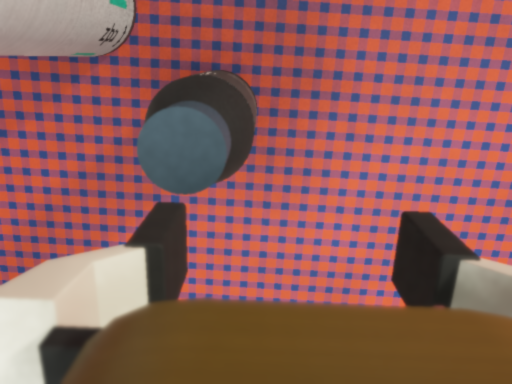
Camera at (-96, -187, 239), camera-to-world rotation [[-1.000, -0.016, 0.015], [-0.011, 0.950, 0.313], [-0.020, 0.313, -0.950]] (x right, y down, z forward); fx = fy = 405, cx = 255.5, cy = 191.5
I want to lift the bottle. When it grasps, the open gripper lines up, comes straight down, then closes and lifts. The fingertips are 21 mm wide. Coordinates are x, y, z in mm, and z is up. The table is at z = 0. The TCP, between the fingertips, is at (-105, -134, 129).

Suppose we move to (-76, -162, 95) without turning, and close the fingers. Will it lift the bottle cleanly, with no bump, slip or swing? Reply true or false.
true

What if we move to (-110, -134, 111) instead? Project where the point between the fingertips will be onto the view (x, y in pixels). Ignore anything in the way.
(301, 220)

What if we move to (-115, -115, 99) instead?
(310, 255)

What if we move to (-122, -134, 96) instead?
(330, 205)

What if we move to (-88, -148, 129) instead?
(233, 199)
